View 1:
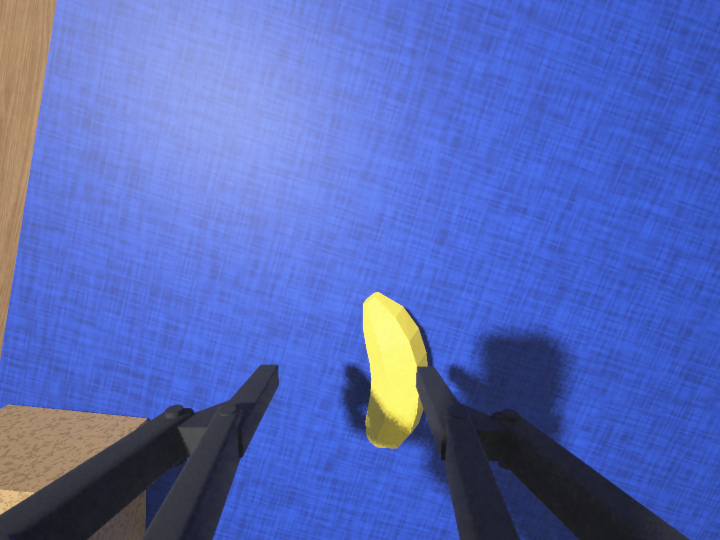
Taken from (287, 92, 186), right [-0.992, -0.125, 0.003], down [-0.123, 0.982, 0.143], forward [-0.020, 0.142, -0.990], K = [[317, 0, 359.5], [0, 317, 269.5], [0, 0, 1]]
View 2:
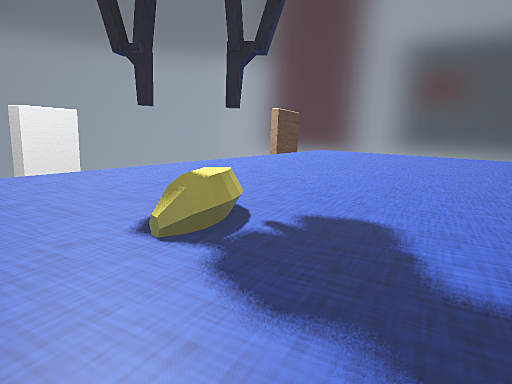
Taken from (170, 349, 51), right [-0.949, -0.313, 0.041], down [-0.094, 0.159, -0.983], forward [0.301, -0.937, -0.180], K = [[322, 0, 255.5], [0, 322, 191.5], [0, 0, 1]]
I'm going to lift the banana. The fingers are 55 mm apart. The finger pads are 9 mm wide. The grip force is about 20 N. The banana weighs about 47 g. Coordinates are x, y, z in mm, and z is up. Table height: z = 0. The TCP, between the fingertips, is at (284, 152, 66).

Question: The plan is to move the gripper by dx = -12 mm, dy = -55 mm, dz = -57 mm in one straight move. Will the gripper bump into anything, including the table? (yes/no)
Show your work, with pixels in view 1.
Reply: Path of the gripper's tip: (347, 376) to (385, 237)
Height above the table: 66 mm to 9 mm
Nothing is in the way.
Answer: no

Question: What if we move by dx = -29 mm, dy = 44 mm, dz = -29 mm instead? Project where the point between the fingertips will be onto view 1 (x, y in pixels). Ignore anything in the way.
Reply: (395, 435)

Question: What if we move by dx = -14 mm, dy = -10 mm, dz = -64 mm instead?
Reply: (377, 312)
